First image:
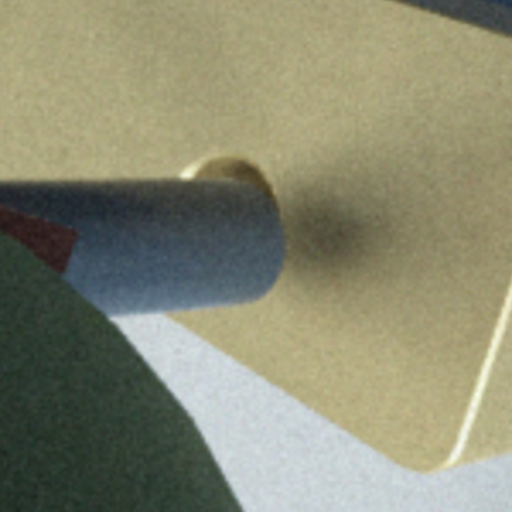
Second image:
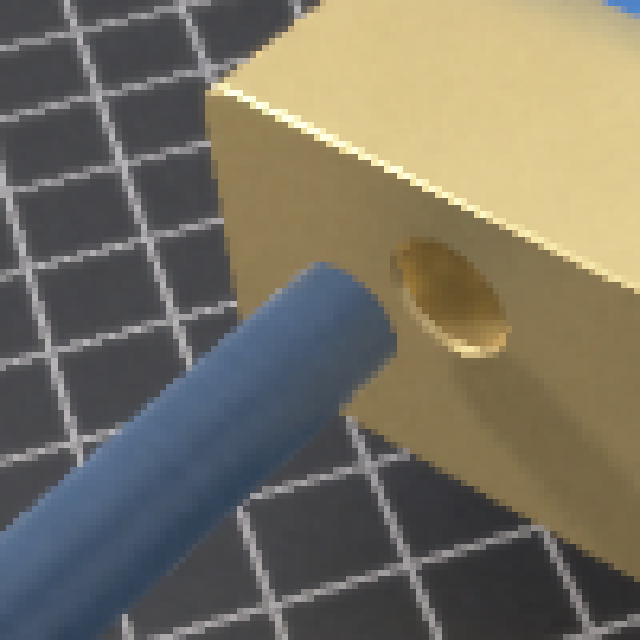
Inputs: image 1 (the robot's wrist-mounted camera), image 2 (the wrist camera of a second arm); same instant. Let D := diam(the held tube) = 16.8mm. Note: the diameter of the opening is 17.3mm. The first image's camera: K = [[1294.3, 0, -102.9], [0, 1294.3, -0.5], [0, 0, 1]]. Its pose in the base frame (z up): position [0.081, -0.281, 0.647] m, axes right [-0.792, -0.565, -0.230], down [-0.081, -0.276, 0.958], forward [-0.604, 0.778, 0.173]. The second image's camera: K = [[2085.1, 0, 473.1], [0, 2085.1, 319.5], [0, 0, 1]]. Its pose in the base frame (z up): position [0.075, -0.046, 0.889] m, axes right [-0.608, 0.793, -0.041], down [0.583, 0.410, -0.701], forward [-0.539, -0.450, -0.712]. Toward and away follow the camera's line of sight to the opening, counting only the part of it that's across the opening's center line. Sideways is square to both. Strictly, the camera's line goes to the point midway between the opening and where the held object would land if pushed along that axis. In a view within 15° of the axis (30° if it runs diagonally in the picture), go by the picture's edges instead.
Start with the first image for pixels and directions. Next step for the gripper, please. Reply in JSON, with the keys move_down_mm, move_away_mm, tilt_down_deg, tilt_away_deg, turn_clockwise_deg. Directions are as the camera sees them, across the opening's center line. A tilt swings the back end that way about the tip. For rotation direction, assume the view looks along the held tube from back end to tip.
{"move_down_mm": -3.3, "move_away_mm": 8.6, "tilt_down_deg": 0, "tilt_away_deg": 0, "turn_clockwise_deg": 0}
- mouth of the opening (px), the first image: (224, 217)
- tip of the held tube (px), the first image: (232, 241)
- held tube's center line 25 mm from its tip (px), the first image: (101, 247)
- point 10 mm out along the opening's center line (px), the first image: (178, 218)
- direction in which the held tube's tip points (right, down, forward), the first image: [0.79, 0.08, 0.60]
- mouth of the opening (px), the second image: (448, 298)
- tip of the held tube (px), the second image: (347, 316)
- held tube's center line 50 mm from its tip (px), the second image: (74, 564)
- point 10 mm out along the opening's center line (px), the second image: (400, 343)
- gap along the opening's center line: 9.6 mm
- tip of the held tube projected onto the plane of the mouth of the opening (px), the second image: (393, 274)
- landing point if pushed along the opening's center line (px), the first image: (276, 239)
